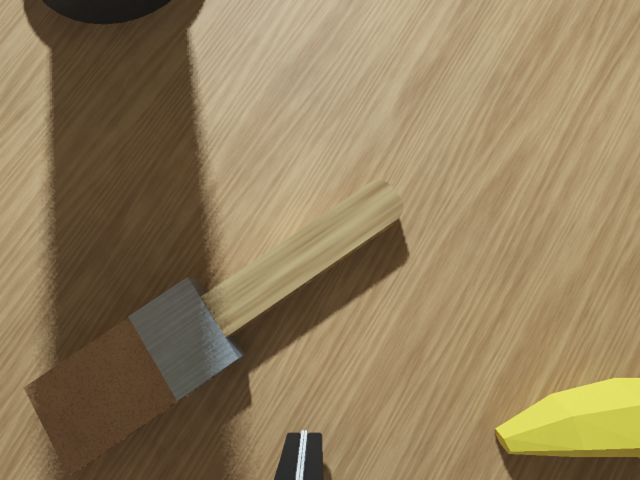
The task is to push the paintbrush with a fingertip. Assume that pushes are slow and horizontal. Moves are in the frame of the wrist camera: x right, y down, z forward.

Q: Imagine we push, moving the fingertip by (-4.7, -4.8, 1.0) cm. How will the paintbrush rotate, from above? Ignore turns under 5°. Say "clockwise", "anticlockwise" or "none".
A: clockwise

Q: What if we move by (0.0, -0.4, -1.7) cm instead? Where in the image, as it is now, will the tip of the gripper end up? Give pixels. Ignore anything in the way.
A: (303, 469)

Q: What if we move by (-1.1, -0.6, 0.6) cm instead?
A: (277, 426)

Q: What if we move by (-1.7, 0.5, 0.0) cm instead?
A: (256, 466)
